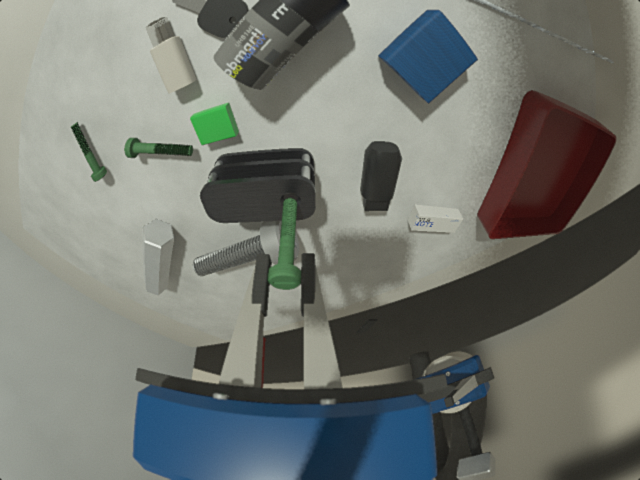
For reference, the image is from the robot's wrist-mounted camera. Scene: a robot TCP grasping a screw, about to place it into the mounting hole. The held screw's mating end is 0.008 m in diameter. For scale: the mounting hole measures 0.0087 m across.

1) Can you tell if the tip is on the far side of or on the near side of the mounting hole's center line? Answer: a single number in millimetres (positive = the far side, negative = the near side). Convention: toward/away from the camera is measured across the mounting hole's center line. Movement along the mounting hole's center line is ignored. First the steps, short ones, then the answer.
Tip at (290, 203), mounting hole at (290, 200)
Gap along the axis ≈ 2.9 mm
Pushed straight in, it lands at (290, 200)
Its miss has a component of 0.9 px to the near side
Scale that way ≈ 1.28 px/mm
Offset = 0.9 / 1.28 = 0.7 mm
Answer: -0.7
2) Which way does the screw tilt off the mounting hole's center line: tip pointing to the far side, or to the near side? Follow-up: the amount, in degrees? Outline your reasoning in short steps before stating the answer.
If it were straight, the screw would be seen about 41° from end-on
It's seen about 43° from end-on
Its tail end leans 43 - 41 = 2° to the far side, so its tip points to the near side
Answer: Near side, 2 degrees
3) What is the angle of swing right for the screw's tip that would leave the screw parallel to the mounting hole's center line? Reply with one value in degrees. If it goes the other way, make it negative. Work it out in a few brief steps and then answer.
Tip at (290, 203)
50 mm back along its center line: (284, 278)
If it were straight, that would be at (285, 277)
The difference has a component of 0.8 px left
At about 2.21 px/mm, that's 0.8 / 2.21 = 0.4 mm
Its tail end leans asin(0.4 / 50) = 0° that way
Answer: 0
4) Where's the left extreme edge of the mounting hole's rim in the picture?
(283, 200)
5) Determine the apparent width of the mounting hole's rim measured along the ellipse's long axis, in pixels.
15 px
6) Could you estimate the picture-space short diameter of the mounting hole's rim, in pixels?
11 px
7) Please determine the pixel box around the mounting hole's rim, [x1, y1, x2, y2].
[283, 195, 297, 206]
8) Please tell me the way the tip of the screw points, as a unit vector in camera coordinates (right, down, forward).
[-0.03, -0.78, 0.63]
